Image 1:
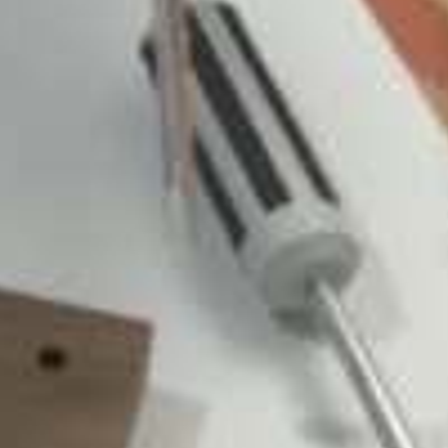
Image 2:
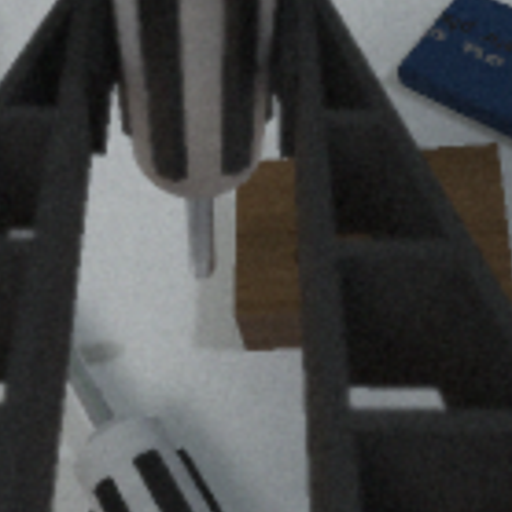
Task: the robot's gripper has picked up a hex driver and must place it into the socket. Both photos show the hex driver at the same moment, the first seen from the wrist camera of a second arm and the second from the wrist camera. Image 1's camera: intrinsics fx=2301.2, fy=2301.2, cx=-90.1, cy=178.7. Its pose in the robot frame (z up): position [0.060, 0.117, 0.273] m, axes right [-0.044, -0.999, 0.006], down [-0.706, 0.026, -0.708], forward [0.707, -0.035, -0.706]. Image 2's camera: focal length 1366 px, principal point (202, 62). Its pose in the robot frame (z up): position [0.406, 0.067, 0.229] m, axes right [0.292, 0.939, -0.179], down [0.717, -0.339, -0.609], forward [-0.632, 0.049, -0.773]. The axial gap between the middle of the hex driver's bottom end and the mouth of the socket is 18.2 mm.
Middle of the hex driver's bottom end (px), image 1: (182, 239)
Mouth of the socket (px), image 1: (52, 358)
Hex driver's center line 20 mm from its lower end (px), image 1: (175, 121)
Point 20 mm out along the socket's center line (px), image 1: (59, 266)
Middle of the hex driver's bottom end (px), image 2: (201, 269)
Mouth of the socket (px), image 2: (306, 254)
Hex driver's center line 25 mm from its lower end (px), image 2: (200, 214)
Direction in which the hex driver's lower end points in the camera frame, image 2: [0.01, 0.47, 0.88]
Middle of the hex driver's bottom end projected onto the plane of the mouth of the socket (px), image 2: (220, 319)
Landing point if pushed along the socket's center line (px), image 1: (171, 323)

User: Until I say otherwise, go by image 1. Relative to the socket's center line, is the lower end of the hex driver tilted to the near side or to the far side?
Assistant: Near side

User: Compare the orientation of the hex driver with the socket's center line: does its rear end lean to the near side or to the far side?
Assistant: Far side

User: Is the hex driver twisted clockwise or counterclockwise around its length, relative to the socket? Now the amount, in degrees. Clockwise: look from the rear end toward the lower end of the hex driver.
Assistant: Can't tell exactly from this view: somewhere between 26 deg clockwise and 15 deg counterclockwise. A closer look or another angle would help.

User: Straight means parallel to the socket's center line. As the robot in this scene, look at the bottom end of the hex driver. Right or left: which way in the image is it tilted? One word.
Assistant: right

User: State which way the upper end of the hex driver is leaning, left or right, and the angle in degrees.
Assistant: Left, 8 degrees

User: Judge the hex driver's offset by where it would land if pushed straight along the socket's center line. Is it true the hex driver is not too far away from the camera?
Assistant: No
